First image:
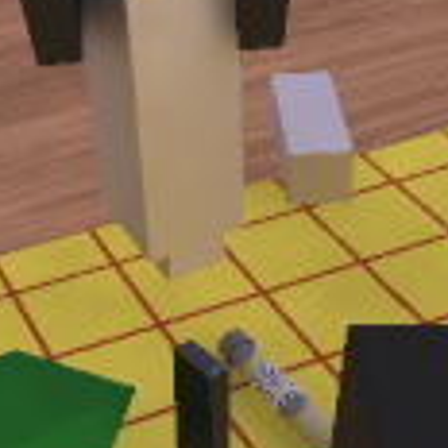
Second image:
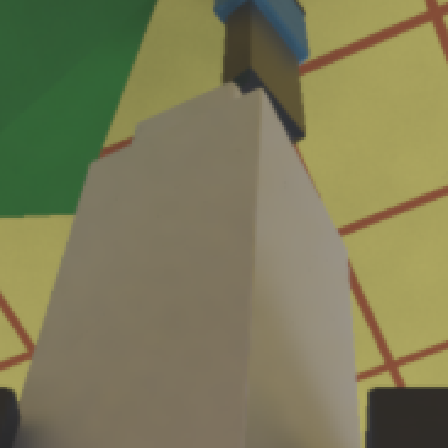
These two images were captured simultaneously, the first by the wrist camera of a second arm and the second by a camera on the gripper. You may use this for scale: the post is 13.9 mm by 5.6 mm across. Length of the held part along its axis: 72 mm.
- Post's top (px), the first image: (200, 353)
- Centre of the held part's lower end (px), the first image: (173, 242)
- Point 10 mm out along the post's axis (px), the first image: (199, 319)
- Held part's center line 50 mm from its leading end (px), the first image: (159, 47)
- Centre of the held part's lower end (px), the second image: (225, 175)
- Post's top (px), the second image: (264, 115)
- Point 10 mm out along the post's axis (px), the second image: (265, 140)
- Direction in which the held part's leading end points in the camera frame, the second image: [0.00, -0.59, 0.81]
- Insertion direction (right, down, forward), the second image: [-0.03, -0.51, 0.86]
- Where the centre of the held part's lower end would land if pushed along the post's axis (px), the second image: (229, 96)
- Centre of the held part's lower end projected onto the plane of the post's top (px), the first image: (177, 345)

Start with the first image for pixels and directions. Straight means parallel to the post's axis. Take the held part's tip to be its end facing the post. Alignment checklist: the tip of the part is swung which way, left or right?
right

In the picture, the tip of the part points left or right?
right

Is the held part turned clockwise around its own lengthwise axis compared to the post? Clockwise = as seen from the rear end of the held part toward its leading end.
Yes

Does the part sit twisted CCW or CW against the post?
It sits twisted 12° CW.

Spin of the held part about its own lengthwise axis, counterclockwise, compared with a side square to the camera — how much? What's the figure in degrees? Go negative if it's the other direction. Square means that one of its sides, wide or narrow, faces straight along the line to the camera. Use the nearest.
25

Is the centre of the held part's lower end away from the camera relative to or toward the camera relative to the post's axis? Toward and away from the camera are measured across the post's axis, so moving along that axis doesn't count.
Away

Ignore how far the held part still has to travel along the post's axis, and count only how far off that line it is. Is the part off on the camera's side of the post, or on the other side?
the other side

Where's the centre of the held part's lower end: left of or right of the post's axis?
Left

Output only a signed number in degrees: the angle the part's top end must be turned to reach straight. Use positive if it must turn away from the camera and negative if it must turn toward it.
5

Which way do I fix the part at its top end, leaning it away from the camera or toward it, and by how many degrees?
Away from the camera, 5°

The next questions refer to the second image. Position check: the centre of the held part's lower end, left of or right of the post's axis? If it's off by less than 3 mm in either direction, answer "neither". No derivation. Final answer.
Left

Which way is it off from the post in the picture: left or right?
Left

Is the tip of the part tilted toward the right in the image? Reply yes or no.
yes

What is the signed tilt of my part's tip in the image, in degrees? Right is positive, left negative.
2°
